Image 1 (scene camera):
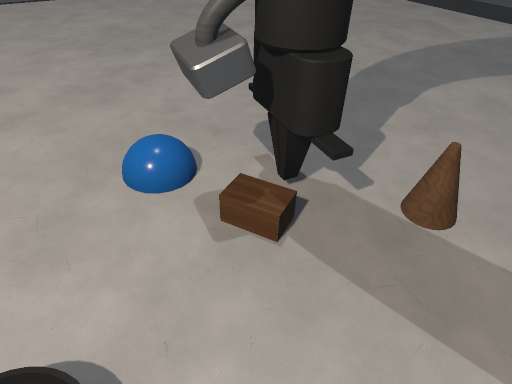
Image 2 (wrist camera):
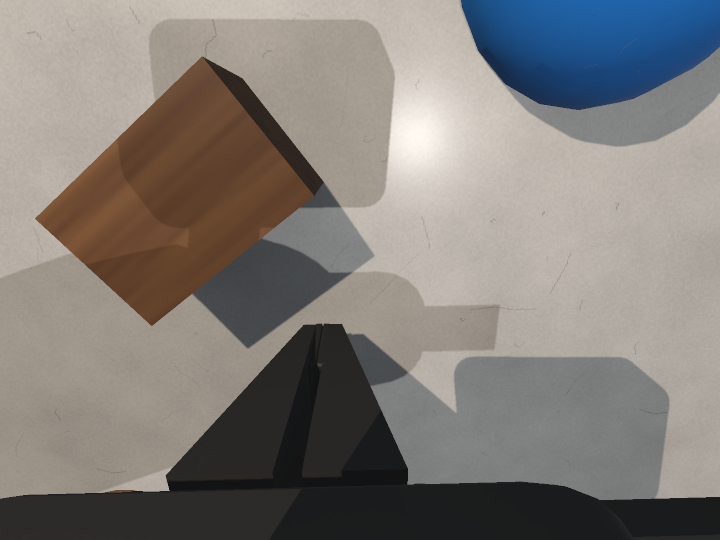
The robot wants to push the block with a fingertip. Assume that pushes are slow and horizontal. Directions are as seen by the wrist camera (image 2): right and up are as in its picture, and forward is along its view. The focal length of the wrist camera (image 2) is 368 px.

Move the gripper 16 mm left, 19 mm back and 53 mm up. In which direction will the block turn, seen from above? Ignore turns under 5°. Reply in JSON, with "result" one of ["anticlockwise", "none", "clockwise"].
{"result": "anticlockwise"}
